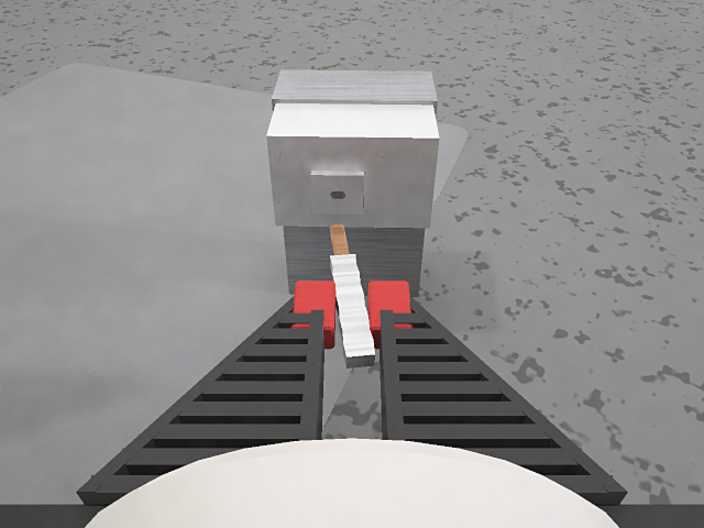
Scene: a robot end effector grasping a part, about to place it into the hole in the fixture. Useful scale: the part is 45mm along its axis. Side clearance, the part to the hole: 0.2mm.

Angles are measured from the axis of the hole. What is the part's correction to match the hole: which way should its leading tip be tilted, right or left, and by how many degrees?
Right, 8 degrees
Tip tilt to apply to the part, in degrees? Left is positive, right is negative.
-8°
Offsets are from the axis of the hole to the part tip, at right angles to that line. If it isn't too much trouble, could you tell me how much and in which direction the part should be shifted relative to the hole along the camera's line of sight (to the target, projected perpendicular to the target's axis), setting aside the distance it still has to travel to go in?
3.3 mm toward the camera
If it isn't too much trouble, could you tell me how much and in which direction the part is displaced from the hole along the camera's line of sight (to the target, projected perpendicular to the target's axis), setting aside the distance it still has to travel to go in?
3.3 mm away from the camera
